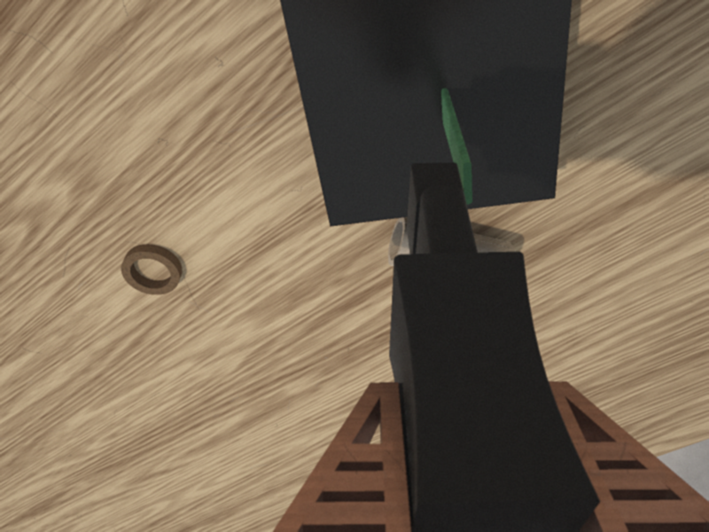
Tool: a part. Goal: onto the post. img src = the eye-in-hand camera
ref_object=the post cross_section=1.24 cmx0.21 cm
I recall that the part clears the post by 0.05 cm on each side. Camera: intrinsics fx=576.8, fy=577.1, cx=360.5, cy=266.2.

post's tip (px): (467, 183)
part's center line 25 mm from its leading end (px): (443, 271)
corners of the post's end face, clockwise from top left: (462, 163), (471, 162), (472, 203), (464, 204)
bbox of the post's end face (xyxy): [462, 162, 472, 204]
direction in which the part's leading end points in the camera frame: [-0.03, -0.72, 0.69]
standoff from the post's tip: 4.9 mm
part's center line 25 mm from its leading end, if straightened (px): (442, 261)
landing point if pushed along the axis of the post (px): (428, 186)
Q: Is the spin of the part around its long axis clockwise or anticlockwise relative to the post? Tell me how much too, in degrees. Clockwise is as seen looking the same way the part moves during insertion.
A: 8° clockwise
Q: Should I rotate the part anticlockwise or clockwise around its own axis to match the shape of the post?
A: anticlockwise
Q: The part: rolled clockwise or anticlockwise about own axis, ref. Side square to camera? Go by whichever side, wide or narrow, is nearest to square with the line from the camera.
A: clockwise
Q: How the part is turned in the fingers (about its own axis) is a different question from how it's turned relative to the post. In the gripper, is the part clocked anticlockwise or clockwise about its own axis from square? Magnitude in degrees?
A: 0°
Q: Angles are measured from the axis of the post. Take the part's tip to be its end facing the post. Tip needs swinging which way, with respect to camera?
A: Away from the camera.
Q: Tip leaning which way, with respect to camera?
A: Toward the camera.
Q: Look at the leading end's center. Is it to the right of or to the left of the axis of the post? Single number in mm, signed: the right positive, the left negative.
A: -9.7
